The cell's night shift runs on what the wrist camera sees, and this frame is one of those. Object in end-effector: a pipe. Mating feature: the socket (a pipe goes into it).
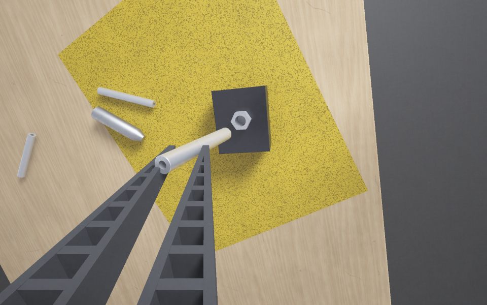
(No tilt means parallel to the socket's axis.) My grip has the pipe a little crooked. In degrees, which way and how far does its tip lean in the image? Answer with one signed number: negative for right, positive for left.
-11°

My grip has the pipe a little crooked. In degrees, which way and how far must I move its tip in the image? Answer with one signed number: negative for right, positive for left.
11°
